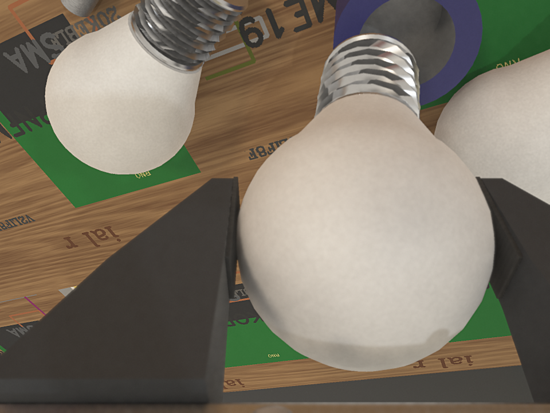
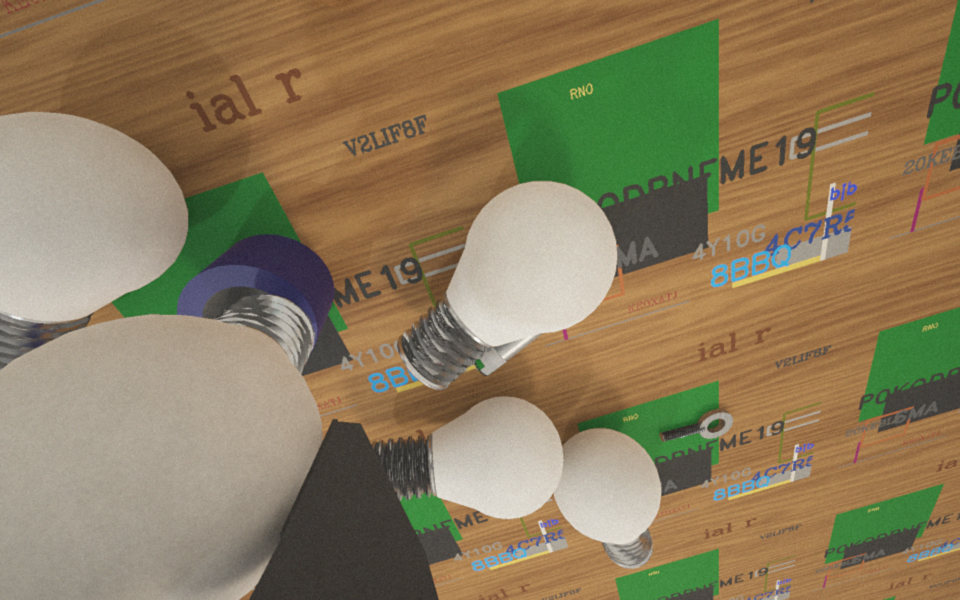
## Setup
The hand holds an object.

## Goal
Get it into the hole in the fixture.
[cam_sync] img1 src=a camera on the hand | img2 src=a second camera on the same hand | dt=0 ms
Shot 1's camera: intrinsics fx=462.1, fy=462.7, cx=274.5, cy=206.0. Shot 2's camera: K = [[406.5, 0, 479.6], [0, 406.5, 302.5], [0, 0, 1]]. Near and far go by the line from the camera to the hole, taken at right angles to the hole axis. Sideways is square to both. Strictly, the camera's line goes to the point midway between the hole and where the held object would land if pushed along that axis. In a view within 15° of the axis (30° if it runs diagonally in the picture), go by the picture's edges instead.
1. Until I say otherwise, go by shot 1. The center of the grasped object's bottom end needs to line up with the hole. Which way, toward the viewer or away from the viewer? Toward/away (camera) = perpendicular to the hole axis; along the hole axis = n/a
Toward
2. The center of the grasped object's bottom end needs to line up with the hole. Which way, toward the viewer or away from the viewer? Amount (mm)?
1.0 mm toward
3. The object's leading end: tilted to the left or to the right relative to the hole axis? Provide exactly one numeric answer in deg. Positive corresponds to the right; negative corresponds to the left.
+5
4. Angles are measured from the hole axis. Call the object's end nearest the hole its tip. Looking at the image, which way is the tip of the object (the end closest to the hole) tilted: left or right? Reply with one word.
right
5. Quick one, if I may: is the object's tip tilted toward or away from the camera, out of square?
Toward
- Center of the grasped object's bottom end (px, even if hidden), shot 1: (369, 73)
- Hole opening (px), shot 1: (405, 45)
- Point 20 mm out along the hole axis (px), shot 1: (412, 76)
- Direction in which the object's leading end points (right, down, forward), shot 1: [0.16, -0.77, 0.61]
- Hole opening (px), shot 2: (249, 324)
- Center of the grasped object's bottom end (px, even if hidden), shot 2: (269, 334)
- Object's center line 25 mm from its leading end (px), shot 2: (236, 374)
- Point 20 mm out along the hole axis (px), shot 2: (221, 362)
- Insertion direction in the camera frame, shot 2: [-0.12, -0.47, 0.88]
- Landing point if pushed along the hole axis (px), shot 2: (281, 315)
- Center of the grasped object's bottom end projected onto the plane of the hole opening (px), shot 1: (368, 56)
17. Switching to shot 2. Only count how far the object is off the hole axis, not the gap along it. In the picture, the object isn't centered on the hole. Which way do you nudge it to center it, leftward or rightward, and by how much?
Leftward, 6.1 mm
